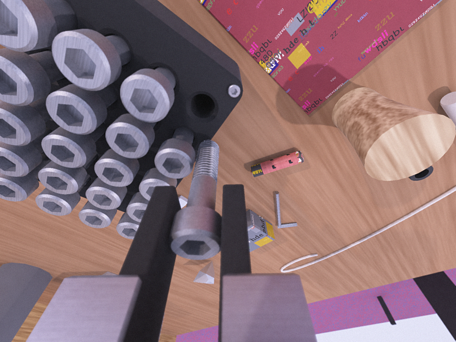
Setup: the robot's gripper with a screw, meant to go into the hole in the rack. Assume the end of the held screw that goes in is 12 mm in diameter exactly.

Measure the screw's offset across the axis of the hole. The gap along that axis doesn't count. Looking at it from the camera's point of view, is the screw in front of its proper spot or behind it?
behind

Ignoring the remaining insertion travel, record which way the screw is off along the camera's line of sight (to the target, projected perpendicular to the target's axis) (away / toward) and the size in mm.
Away, 20.9 mm

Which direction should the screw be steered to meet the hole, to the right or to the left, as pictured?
It should be steered to the left.
